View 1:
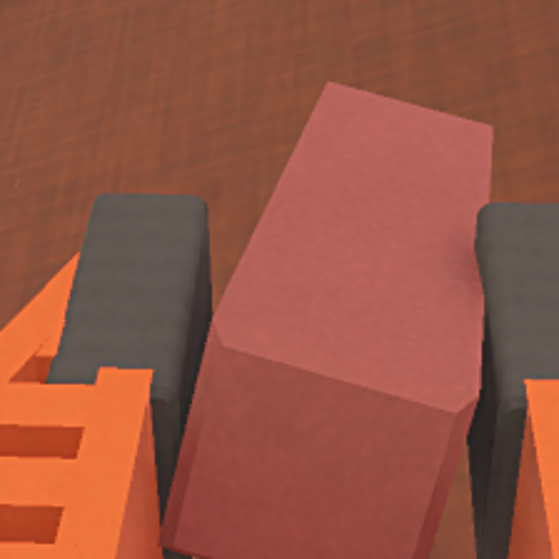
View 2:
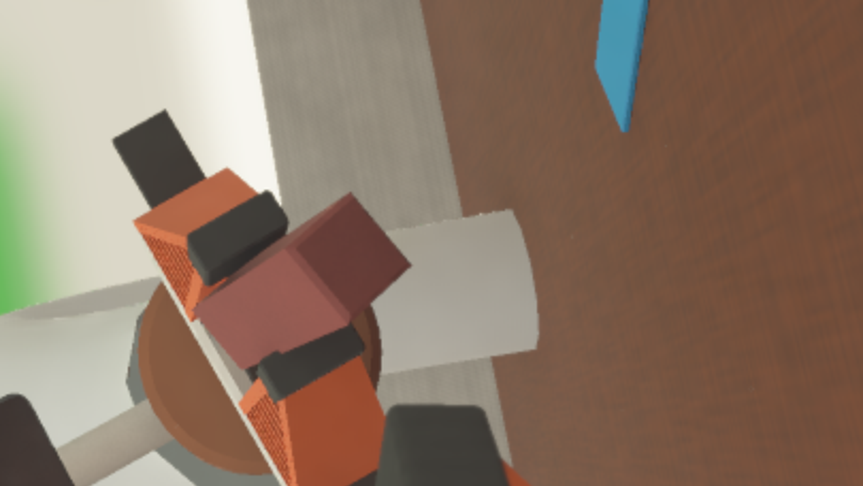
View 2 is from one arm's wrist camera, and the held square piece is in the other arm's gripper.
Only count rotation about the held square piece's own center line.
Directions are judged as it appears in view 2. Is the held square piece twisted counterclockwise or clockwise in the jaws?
Counterclockwise
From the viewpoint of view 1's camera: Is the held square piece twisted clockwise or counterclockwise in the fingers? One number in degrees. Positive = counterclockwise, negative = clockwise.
-13
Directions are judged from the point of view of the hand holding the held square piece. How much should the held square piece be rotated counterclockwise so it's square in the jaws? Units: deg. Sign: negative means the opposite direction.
13
